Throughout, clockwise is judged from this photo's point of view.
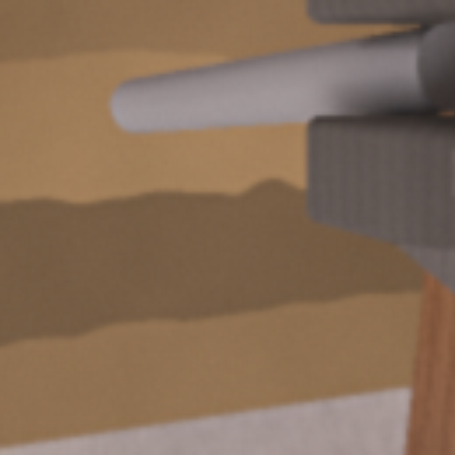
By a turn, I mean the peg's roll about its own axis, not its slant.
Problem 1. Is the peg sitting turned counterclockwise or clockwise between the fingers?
Counterclockwise
